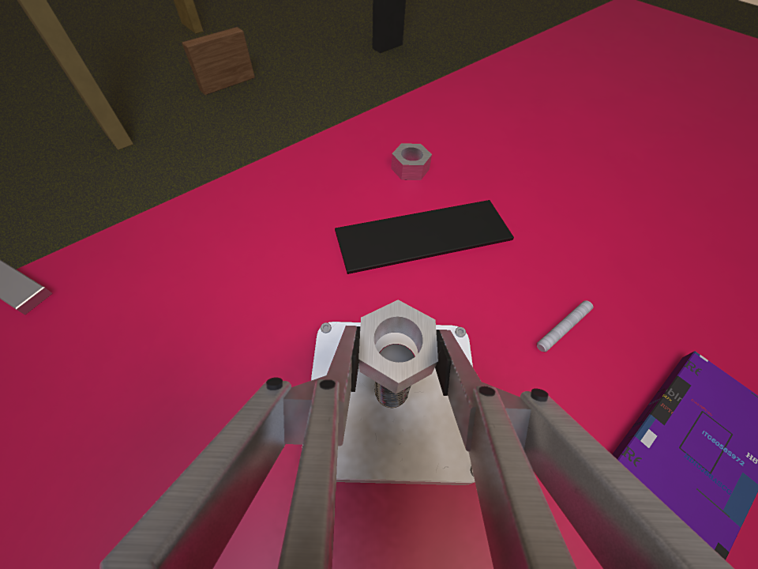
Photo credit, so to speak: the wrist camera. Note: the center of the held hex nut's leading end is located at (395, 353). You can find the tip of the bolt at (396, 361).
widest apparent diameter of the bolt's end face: 38 px
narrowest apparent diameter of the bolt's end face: 35 px
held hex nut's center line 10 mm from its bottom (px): (397, 345)
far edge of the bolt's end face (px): (399, 344)
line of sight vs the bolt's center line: 23°
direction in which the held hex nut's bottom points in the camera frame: [-0.02, 0.52, 0.85]
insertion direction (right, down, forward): [-0.03, 0.57, 0.82]
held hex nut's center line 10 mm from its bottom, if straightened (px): (397, 343)
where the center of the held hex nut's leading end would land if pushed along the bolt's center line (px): (394, 361)

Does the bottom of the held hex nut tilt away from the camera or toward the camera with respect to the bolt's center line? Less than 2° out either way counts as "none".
away

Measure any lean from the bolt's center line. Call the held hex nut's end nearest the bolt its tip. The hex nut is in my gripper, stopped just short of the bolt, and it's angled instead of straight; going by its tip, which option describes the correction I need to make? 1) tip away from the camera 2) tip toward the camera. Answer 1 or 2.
2
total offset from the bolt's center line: 1.2 mm
